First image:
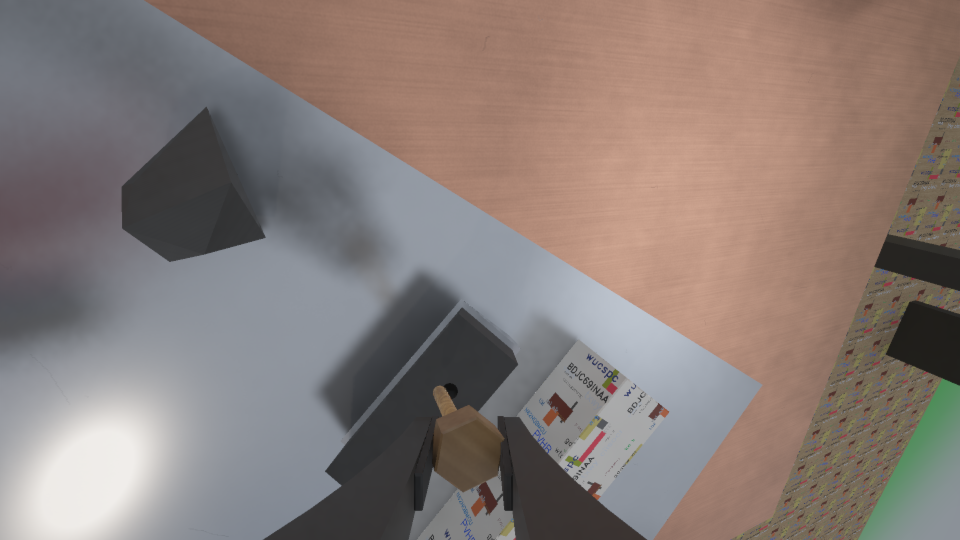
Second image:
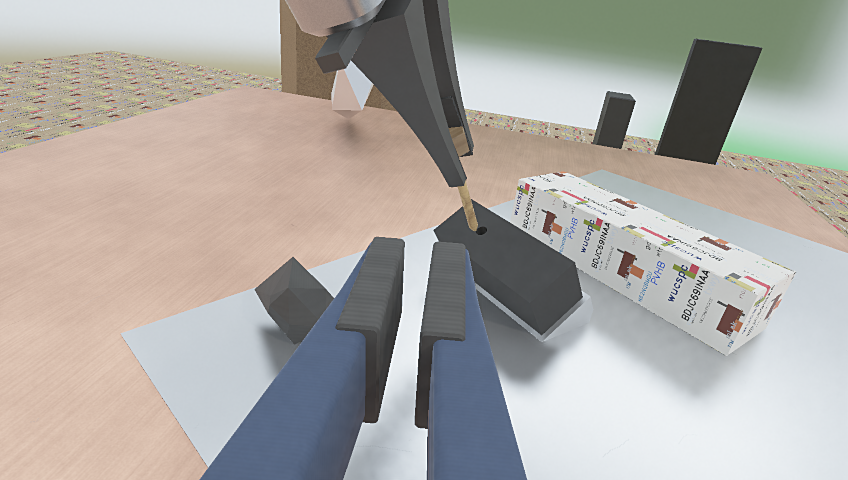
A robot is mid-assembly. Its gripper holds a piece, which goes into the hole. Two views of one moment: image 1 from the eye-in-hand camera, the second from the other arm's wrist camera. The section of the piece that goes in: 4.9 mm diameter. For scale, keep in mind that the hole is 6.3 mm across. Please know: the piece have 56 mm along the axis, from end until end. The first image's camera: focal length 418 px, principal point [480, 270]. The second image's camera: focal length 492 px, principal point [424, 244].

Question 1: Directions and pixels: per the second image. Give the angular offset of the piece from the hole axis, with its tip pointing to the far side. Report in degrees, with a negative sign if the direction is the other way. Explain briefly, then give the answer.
If it were straight, the piece would be seen about 46° from end-on
It's seen about 59° from end-on
Its back end leans 59 - 46 = 13° to the far side, so its tip points to the near side
Answer: -13

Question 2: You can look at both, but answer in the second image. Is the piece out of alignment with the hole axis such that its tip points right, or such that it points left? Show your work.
Tip at [474, 230]
20 mm back along its center line: [465, 198]
If it were straight, that would be at [463, 204]
The difference has a component of 3.9 px right
At about 1.97 px/mm, that's 3.9 / 1.97 = 2.0 mm
Its back end leans asin(2.0 / 20) = 6° that way, so its tip points left
Answer: Left

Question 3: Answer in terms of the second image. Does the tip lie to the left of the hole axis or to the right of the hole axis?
Left

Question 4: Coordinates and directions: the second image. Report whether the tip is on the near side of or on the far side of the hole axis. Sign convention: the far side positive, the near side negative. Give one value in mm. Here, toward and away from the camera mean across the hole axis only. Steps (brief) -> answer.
The second image: tip at [474, 230], hole at [481, 230]
The first image: tip at [438, 390], hole at [449, 391]
Let g be the gap along the axis, d the offset away from the second image's camera, and s the offset to the right in the second image
s ≈ -3.3 mm
In the second image it looks 1.6 mm out along the axis: 0.72 g + 0.7 d + 0.01 s = 1.6
In the first image it looks 0.6 mm out along the axis: 0.29 g - 0.6 d + 0.75 s = 0.6
Solving: g = 4.9 mm, d = -2.7 mm
Answer: -2.7
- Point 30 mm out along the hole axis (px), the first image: [442, 419]
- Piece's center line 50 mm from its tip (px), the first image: [465, 445]
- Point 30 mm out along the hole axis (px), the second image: [465, 191]
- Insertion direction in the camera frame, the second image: [0.35, 0.65, 0.68]
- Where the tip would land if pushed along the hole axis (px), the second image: [477, 236]
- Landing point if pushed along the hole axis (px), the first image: [439, 386]
